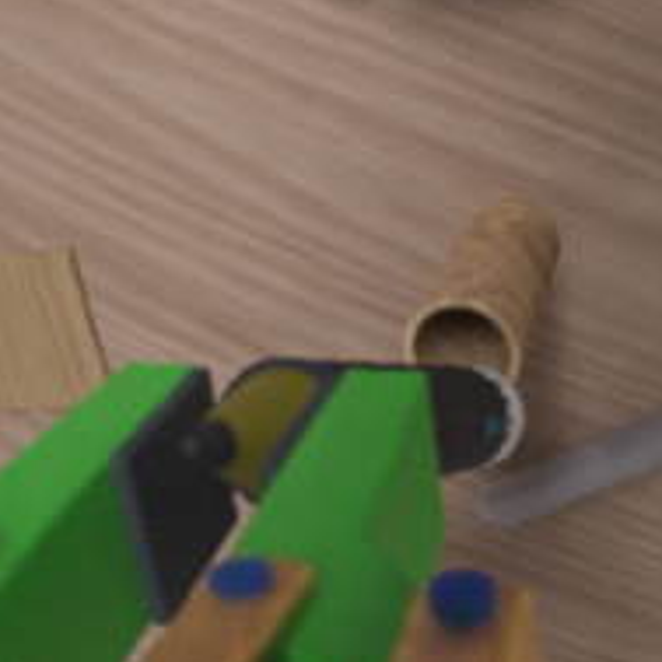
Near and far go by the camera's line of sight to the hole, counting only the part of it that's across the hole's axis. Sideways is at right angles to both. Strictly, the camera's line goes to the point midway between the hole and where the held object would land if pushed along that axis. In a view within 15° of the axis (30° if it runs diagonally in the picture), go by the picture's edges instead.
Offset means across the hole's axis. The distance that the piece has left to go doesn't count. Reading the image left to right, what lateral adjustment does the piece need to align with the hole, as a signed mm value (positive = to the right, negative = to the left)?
-6 mm
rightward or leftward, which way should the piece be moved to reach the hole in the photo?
leftward
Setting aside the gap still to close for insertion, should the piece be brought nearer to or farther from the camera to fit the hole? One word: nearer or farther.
nearer
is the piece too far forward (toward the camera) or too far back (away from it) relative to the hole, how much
too far back, 6 mm
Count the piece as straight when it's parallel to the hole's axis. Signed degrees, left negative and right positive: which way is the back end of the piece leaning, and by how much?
-14°
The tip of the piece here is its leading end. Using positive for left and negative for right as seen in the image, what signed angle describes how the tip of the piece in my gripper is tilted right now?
-14°
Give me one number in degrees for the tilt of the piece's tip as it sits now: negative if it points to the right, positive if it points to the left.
-14°
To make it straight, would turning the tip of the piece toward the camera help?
Yes
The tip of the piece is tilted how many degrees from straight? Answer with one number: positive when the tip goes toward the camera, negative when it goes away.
-22°
